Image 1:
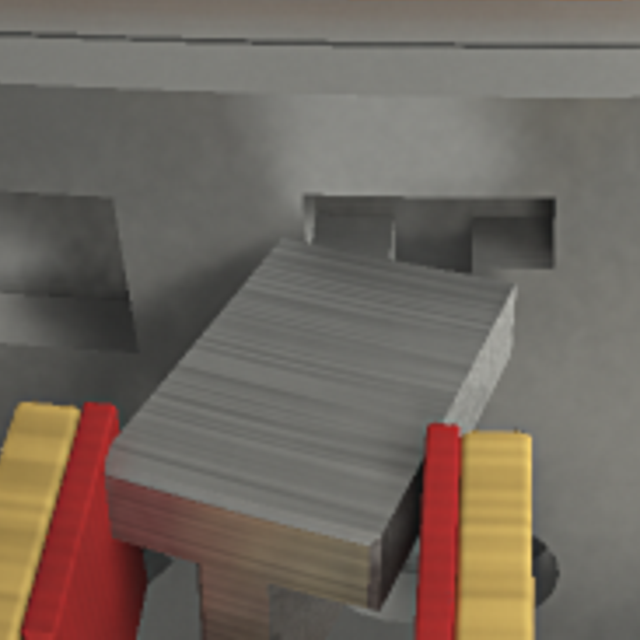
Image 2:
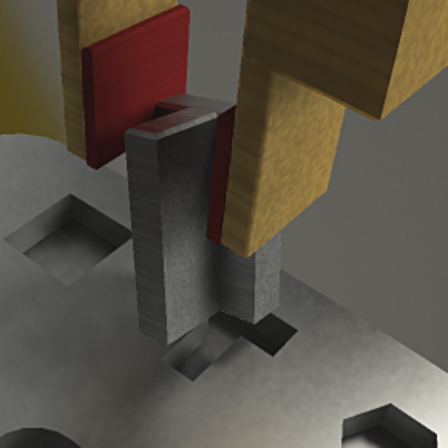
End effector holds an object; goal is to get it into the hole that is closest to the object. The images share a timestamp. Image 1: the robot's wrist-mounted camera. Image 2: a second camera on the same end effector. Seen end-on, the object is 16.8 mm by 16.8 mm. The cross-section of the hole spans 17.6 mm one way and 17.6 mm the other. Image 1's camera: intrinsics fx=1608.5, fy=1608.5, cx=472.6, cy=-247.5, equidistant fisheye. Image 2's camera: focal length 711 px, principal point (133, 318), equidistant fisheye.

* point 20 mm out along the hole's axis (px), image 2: (229, 233)

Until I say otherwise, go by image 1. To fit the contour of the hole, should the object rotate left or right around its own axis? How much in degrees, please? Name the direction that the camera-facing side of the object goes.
1° left

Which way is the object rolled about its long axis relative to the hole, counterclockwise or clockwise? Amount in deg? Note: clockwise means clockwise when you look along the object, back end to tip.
1° clockwise
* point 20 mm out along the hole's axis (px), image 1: (418, 498)
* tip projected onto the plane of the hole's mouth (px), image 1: (399, 313)
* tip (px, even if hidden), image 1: (396, 356)
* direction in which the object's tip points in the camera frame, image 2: [0.07, 0.85, 0.53]
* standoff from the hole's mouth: 4.5 mm
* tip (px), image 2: (194, 315)
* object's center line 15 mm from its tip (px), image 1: (320, 477)
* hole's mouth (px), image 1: (430, 289)

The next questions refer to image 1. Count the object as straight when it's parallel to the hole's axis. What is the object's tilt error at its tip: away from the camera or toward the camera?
The tip is off by 10° away from the camera.

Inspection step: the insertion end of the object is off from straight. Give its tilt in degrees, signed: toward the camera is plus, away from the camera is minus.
-10°

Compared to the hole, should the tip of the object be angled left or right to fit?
Left.

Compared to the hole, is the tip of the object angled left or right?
Right.
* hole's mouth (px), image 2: (215, 333)
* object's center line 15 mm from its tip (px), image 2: (191, 216)
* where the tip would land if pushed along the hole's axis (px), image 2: (192, 335)

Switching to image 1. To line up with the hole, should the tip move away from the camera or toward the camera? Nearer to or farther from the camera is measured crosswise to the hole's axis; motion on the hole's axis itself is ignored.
toward

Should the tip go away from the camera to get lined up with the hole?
no
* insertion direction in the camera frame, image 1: [0.02, -0.40, 0.92]

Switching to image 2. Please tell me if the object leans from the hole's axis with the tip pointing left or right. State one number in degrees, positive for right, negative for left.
+7

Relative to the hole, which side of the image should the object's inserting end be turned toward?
Left
